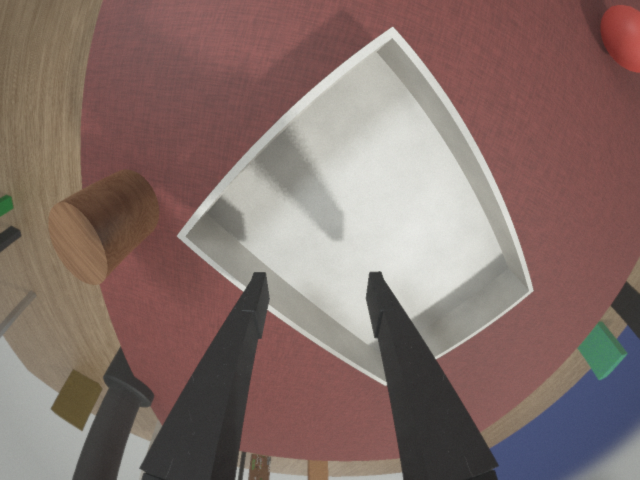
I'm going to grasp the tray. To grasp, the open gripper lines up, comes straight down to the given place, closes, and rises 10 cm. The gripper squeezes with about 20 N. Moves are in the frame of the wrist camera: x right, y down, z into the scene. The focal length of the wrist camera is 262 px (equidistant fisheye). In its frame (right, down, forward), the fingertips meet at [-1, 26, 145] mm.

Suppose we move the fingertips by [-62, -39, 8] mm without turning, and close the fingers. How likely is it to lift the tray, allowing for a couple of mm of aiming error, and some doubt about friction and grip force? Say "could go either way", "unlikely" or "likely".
likely
